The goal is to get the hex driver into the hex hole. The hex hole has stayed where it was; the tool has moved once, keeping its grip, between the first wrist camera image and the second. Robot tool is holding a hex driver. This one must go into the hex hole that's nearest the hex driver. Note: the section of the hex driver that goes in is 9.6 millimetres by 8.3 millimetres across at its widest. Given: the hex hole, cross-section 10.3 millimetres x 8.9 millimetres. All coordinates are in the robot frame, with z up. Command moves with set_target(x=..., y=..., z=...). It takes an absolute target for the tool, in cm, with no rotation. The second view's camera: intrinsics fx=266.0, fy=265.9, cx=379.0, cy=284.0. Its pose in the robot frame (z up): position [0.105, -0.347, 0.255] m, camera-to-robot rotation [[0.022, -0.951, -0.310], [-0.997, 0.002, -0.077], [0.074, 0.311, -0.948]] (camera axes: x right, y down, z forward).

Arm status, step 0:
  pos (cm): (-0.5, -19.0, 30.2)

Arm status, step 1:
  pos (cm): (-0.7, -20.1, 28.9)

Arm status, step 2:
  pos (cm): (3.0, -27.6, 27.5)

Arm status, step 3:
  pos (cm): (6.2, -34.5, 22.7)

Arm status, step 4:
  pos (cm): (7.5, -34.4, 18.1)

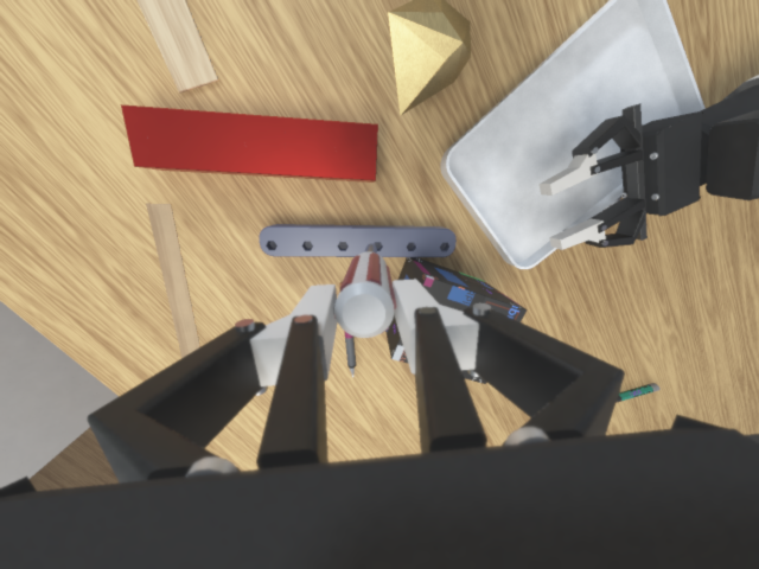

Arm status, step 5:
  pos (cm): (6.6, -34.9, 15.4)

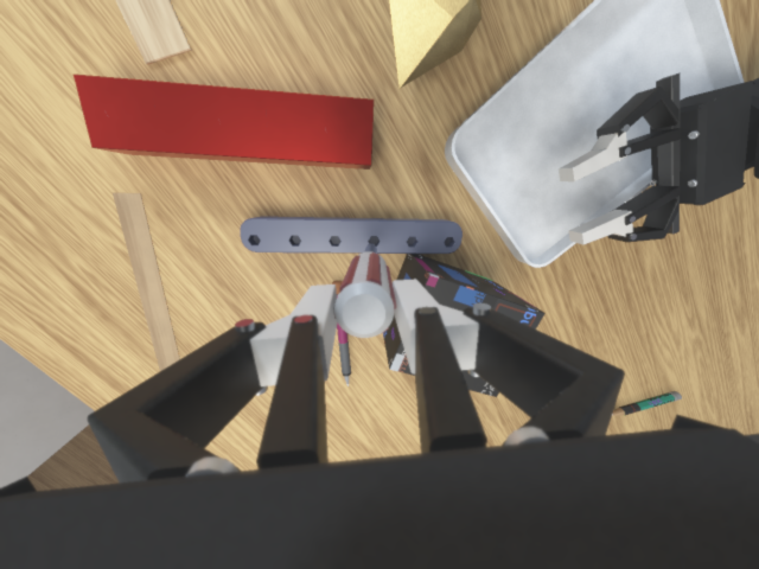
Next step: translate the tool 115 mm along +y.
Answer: set_target(x=6.6, y=-23.4, z=15.4)
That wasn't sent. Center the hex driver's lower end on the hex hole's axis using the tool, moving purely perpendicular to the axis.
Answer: set_target(x=6.9, y=-35.2, z=15.4)
